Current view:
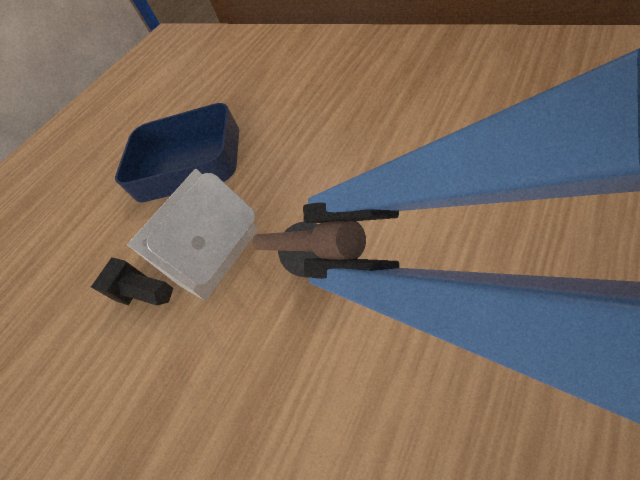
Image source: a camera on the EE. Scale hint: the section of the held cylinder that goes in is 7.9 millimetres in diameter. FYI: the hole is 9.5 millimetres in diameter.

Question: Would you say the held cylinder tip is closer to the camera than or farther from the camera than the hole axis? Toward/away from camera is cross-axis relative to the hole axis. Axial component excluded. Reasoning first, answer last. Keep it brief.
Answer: Leading end at [259, 242], hole at [198, 242]
Gap along the axis ≈ 84.6 mm
Pushed straight in, it lands at [203, 242]
Its miss has a component of 4.8 px farther from the camera
Scale that way ≈ 1.48 px/mm
Offset = 4.8 / 1.48 = 3.2 mm
Final answer: Farther

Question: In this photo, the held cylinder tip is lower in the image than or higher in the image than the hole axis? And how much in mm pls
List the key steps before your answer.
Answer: Leading end at [259, 242], hole at [198, 242]
Gap along the axis ≈ 84.6 mm
Pushed straight in, it lands at [203, 242]
Its miss has a component of 0.3 px up in the image
Scale that way ≈ 1.47 px/mm
Offset = 0.3 / 1.47 = 0.2 mm
Final answer: Higher, 0.2 mm

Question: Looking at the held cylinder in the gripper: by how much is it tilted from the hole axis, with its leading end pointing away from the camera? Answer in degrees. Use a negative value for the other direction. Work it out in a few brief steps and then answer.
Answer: Leading end at [259, 242]
50 mm back along its center line: [312, 240]
If it were straight, that would be at [319, 241]
The difference has a component of 6.8 px closer to the camera
At about 2.18 px/mm, that's 6.8 / 2.18 = 3.1 mm
Its back end leans asin(3.1 / 50) = 4° that way, so its leading end points farther from the camera
Final answer: 4
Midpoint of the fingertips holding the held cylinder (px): [317, 240]
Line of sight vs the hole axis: 17 degrees
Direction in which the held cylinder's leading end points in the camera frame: [-0.54, 0.01, 0.84]
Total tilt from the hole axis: 4 degrees
